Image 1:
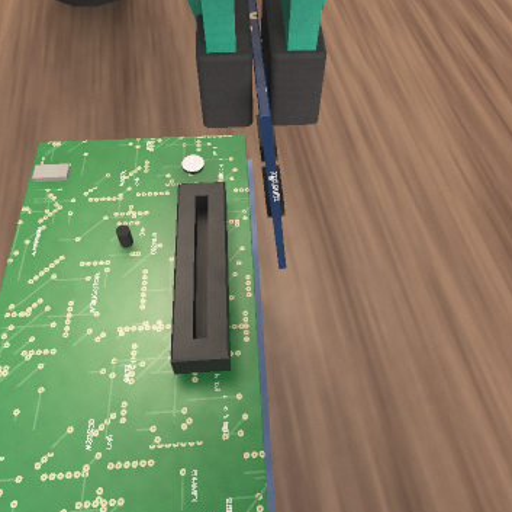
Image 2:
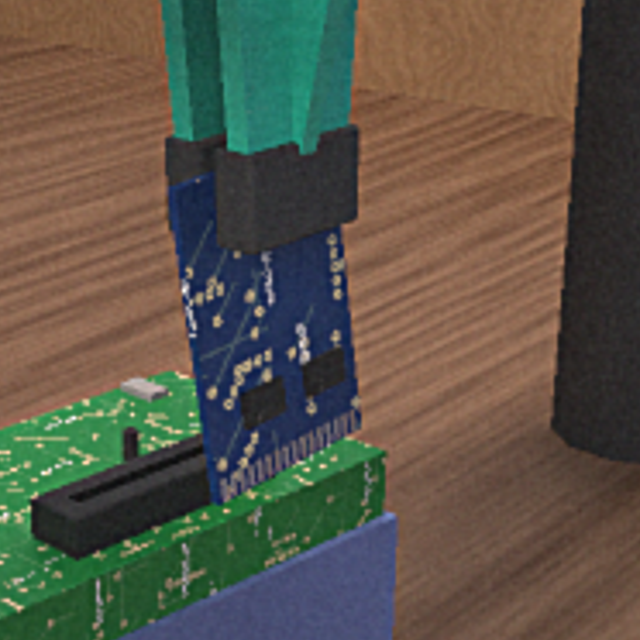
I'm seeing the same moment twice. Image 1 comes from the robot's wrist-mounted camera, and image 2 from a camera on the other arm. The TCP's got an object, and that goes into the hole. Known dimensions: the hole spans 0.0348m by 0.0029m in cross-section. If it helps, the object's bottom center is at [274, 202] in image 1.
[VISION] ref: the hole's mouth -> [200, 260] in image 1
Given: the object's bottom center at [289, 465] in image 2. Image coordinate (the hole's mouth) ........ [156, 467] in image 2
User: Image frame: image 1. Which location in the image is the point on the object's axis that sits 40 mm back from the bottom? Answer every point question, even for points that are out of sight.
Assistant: [260, 77]
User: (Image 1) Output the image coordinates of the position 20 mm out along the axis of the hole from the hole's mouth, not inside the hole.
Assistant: [192, 204]
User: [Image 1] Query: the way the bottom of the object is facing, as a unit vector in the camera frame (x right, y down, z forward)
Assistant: [0.06, 0.55, 0.83]
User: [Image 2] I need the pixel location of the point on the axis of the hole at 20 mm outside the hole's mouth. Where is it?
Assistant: [153, 349]
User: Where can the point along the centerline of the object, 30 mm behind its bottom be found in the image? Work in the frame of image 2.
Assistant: [267, 284]
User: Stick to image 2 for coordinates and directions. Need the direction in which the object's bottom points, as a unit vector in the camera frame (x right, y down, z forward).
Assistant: [0.14, 0.89, 0.43]
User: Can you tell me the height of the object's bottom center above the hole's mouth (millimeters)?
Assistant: 1.5 mm
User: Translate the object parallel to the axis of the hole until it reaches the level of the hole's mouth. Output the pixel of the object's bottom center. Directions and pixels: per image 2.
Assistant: [289, 473]
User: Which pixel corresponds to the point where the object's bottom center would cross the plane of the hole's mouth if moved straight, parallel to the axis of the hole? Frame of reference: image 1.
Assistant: [274, 206]
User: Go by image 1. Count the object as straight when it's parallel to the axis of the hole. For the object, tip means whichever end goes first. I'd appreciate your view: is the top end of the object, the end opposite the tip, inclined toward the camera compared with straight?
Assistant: Yes
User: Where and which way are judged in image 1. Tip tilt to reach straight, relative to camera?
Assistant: 5° toward the camera.
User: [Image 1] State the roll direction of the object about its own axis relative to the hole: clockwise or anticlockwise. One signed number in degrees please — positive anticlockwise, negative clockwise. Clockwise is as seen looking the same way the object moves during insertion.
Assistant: 1
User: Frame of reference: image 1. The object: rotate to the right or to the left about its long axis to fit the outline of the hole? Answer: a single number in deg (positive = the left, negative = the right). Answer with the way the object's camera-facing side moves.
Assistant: 1
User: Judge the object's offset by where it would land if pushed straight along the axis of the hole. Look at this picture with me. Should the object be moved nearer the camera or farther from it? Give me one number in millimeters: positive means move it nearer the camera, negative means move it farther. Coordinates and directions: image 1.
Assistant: +13.3 mm
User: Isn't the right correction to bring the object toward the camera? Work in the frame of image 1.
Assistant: Yes
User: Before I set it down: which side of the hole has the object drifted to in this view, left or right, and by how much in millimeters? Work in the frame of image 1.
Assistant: Right, 16.9 millimeters
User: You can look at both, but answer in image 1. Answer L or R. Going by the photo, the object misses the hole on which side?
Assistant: R
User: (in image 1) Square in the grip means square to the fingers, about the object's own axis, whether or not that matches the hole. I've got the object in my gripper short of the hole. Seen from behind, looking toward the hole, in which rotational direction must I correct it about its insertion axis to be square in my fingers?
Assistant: Clockwise
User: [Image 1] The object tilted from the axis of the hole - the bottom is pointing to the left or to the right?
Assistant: Right
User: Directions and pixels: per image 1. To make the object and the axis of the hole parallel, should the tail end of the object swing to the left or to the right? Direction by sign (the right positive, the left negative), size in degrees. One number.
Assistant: 5
